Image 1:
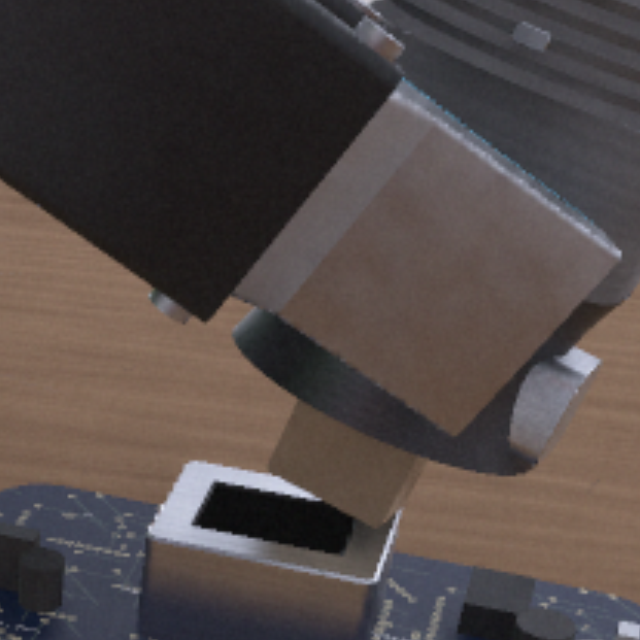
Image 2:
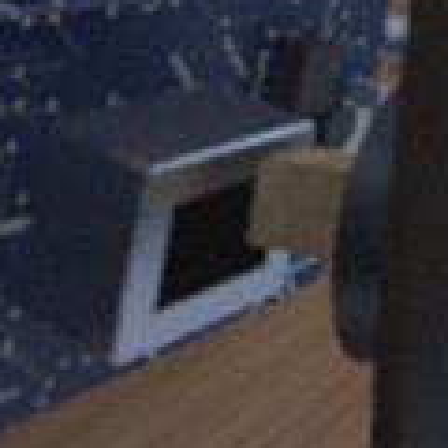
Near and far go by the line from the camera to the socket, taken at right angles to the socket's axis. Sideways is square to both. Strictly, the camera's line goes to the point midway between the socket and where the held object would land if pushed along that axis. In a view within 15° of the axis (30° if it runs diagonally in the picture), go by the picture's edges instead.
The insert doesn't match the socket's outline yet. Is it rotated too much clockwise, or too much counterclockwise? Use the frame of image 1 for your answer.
It's rotated too much clockwise.

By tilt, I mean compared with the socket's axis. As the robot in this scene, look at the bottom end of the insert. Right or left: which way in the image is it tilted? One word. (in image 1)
left

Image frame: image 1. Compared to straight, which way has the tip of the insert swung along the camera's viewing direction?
Toward the camera

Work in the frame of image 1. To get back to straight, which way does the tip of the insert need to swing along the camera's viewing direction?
Away from the camera

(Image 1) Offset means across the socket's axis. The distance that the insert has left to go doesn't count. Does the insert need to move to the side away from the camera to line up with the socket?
No

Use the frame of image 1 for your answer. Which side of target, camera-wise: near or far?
Far.

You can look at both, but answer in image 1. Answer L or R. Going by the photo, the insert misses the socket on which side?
R

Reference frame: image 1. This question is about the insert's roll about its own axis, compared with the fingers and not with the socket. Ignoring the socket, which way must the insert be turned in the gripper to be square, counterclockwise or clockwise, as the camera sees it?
It must be turned counterclockwise in the gripper.
